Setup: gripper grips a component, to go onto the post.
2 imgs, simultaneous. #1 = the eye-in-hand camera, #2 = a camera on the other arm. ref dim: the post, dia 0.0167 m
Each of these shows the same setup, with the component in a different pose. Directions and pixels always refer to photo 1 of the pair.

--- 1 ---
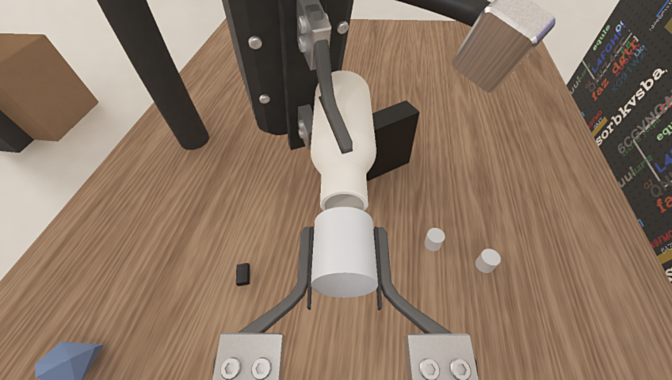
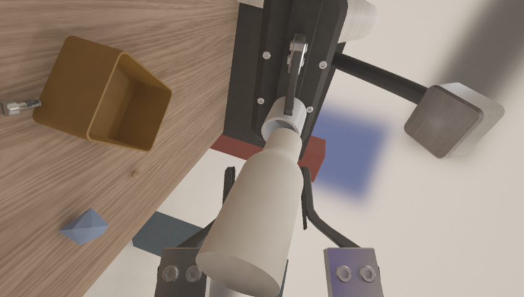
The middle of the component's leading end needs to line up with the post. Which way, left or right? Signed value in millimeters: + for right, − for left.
0.3
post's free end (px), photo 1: (344, 205)
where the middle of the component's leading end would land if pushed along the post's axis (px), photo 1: (343, 212)
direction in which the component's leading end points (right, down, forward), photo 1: [0.00, -0.78, 0.62]
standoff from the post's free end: 4.7 mm

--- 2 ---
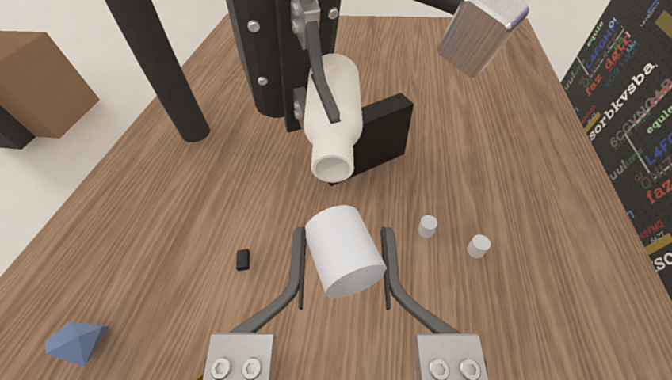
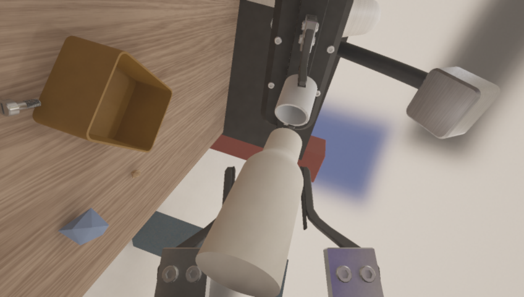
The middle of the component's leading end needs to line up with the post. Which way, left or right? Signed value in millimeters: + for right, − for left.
0.0
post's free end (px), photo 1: (332, 169)
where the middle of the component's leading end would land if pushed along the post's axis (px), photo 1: (332, 172)
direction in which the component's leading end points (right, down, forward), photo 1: [-0.35, -0.74, 0.58]
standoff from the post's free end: 23.9 mm

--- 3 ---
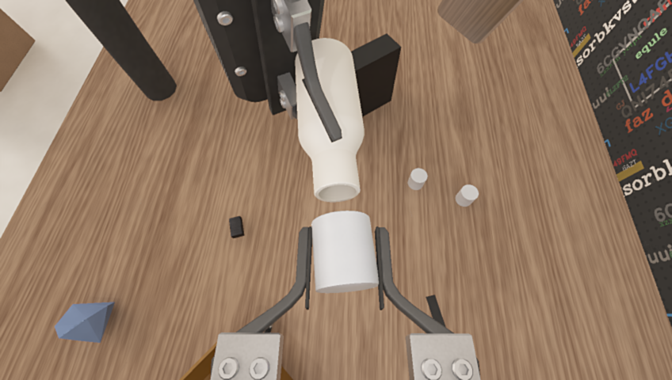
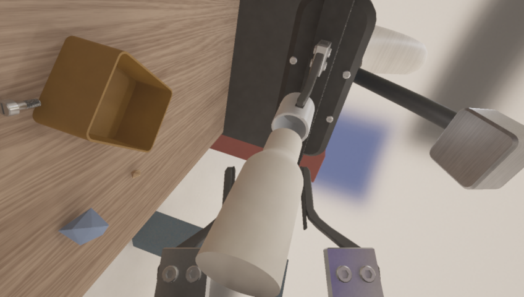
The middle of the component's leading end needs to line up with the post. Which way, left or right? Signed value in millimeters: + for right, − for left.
-0.1
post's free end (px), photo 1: (337, 193)
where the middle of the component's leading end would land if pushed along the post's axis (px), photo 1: (337, 193)
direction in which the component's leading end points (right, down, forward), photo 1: [-0.09, -0.90, 0.43]
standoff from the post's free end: 10.8 mm

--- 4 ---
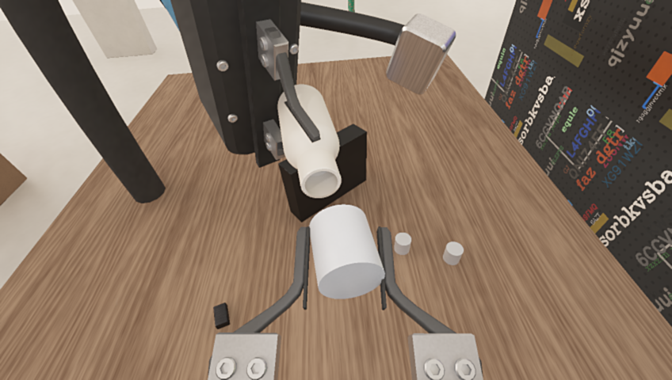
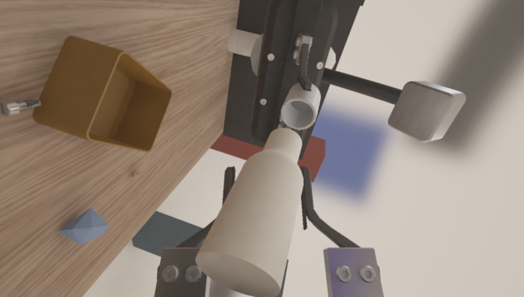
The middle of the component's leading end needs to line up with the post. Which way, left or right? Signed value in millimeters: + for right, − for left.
-2.0
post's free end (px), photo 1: (321, 183)
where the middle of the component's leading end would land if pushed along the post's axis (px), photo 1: (325, 179)
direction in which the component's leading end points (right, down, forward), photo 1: [-0.18, -0.68, 0.71]
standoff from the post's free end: 23.8 mm

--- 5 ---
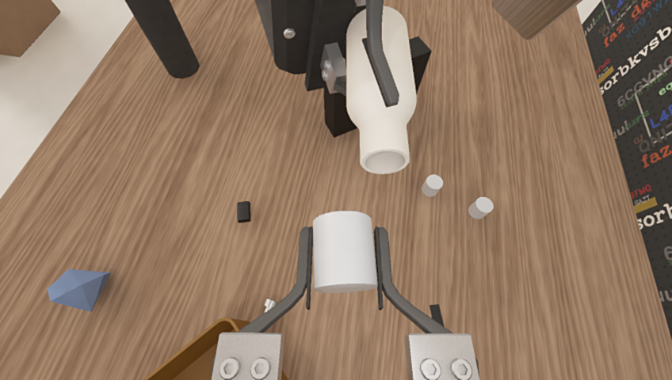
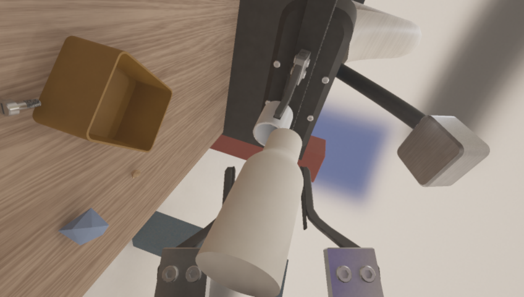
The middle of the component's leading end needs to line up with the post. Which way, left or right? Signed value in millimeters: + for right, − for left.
15.2
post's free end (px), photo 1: (384, 162)
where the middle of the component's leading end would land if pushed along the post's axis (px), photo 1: (342, 176)
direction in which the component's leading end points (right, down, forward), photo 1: [-0.05, -0.90, 0.43]
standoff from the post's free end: 17.7 mm

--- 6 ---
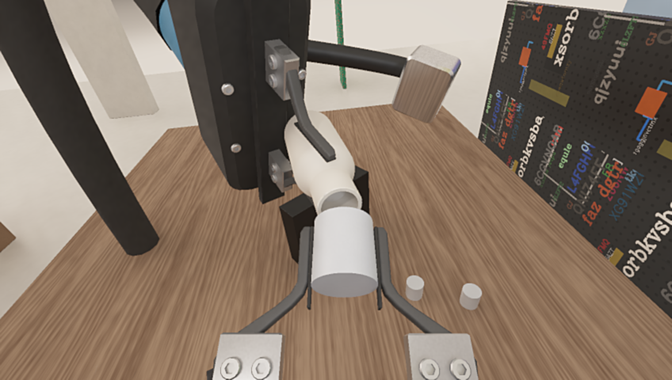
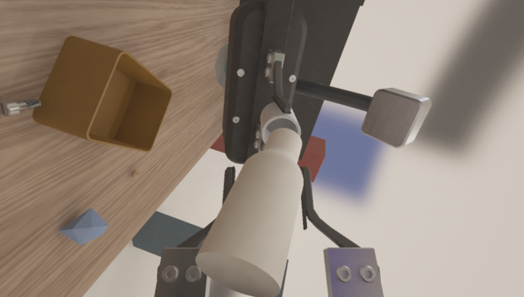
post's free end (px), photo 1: (339, 207)
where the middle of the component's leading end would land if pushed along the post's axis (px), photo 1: (339, 214)
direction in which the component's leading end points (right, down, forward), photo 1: [0.00, -0.78, 0.62]
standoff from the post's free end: 5.0 mm
